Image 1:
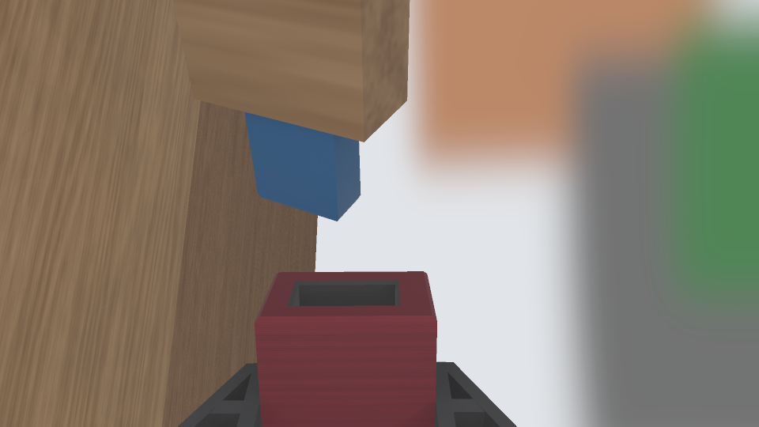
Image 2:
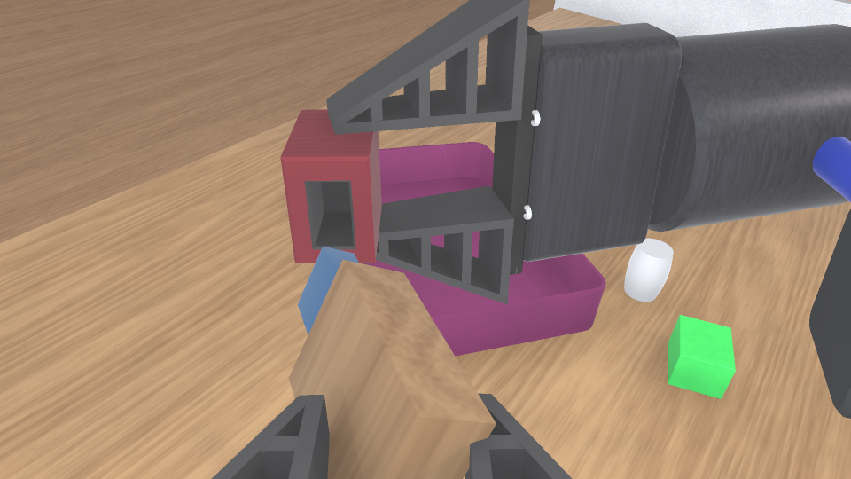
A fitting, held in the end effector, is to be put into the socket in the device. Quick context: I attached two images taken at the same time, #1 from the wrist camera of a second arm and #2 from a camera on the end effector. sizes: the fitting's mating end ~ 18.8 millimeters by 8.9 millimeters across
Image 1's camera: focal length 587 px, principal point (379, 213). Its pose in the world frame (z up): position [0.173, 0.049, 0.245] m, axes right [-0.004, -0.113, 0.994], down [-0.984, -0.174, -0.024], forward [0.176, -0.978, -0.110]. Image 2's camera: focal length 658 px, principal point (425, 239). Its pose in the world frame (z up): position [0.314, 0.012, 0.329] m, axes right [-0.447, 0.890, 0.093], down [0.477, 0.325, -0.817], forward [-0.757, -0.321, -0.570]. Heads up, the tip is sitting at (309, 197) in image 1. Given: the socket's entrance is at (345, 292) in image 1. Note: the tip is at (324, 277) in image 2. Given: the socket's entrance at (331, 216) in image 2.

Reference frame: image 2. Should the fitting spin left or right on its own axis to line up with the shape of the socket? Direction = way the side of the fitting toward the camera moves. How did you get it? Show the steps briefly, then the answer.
Across its tip, its midline runs from (310, 274) to (339, 280)
Matched to the socket, that would run from (309, 280) to (340, 274)
So it's rolled about 27° right
So: Left
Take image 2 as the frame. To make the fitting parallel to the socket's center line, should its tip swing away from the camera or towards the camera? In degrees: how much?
Towards, 6°
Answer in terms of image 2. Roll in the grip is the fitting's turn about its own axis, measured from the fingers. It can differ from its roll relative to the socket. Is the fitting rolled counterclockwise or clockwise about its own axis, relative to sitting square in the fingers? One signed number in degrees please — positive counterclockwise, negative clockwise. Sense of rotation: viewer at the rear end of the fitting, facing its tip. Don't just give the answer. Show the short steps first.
Across its tip, its midline runs from (310, 274) to (339, 280)
Square in the fingers, that would run from (309, 280) to (340, 274)
So it's rolled about 27° clockwise
So: -27
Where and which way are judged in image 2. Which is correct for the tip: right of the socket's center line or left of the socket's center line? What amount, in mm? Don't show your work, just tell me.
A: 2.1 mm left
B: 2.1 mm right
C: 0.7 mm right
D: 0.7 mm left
B
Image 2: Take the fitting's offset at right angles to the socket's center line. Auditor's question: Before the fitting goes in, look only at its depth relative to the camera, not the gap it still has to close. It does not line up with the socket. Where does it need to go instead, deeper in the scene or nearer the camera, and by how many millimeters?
Nearer the camera, 6.5 mm
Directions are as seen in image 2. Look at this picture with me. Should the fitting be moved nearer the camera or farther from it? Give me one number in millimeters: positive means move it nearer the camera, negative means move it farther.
+6.5 mm
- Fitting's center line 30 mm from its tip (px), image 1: (295, 55)
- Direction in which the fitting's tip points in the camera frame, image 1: [0.01, 0.80, 0.60]
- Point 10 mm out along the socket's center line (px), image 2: (326, 234)
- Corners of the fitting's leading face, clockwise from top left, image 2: (322, 246), (351, 252), (326, 307), (298, 301)
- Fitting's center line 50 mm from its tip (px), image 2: (380, 407)
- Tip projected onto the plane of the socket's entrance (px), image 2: (333, 236)
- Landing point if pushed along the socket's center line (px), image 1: (313, 293)
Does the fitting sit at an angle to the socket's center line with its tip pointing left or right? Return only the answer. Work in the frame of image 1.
Right
